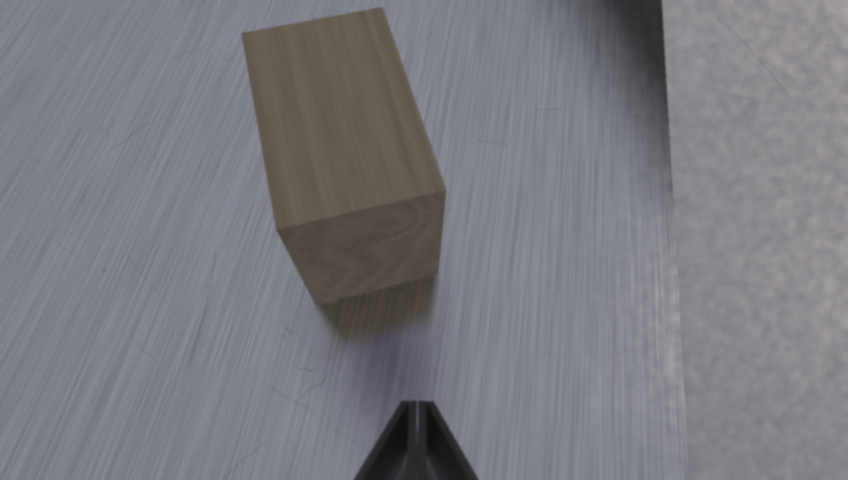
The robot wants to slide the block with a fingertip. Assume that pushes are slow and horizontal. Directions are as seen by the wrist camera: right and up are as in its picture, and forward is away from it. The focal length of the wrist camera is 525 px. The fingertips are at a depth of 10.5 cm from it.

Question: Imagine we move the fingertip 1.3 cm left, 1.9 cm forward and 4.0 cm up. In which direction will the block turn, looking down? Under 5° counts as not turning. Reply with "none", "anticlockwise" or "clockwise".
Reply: none
